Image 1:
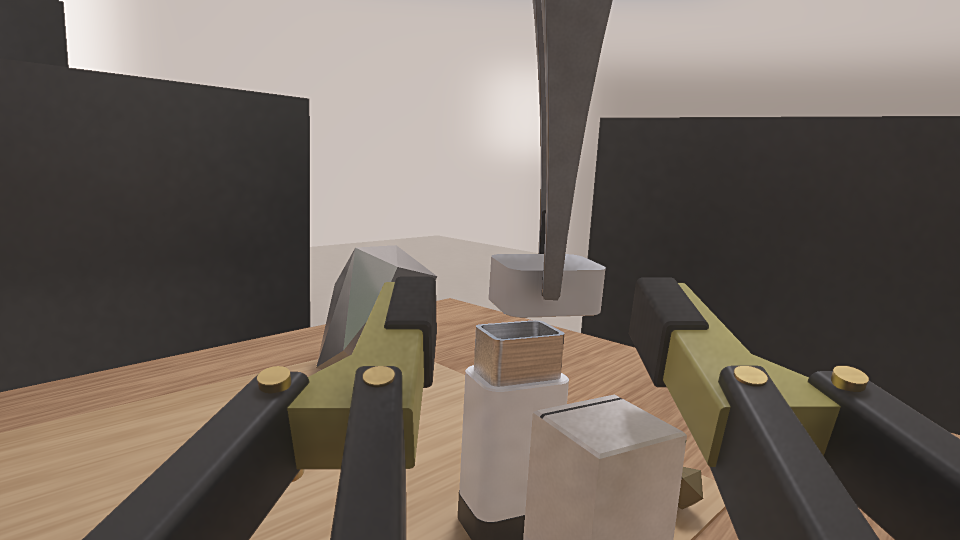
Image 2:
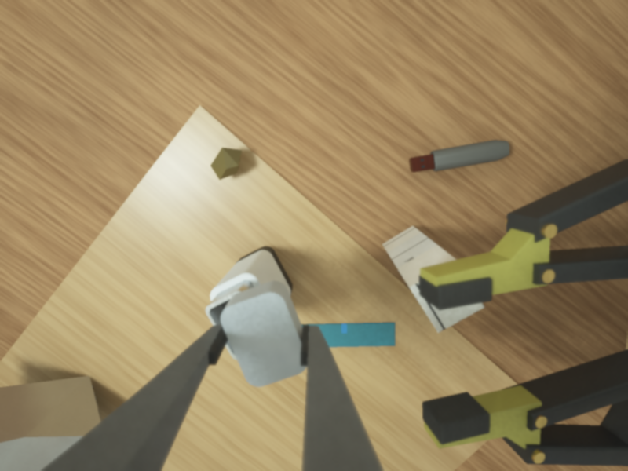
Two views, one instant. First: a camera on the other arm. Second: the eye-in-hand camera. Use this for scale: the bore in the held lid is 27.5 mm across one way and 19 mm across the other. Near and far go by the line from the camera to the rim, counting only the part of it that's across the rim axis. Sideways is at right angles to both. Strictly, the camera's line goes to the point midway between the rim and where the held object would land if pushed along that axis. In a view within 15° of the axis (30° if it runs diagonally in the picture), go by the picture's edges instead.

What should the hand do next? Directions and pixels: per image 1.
Roll the held lid 7° counterclockwise, as seen from its rear end. Move the held lid 7.1 mm left and 14.5 mm away from the camera. Then guide it straight on.
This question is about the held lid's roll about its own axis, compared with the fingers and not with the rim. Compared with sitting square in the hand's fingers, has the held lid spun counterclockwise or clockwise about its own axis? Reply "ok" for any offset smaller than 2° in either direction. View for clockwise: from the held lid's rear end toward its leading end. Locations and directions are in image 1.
Counterclockwise
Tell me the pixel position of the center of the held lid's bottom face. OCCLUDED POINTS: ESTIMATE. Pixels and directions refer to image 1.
(543, 305)
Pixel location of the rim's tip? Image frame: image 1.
(519, 329)
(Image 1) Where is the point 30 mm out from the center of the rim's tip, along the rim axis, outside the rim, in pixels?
(525, 243)
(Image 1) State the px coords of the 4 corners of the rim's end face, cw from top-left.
(473, 324), (540, 319), (567, 334), (496, 340)
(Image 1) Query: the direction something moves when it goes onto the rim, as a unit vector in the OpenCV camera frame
[-0.05, 0.98, 0.19]
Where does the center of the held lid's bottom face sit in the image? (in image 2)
(269, 324)
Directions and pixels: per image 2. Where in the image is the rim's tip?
(238, 326)
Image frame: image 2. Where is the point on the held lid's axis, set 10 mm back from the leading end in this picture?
(265, 335)
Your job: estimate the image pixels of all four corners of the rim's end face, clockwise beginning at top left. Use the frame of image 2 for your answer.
(202, 308), (241, 288), (272, 343), (234, 361)
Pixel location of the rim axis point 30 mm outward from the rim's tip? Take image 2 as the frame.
(218, 361)
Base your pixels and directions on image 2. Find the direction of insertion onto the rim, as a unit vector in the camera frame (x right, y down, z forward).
[0.03, -0.19, 0.98]
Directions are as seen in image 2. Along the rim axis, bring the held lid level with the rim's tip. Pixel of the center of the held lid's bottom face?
(273, 312)
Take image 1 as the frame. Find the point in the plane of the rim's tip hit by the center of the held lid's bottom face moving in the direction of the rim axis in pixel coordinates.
(540, 344)
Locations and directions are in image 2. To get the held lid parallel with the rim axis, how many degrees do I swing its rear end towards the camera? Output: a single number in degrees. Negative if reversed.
-1
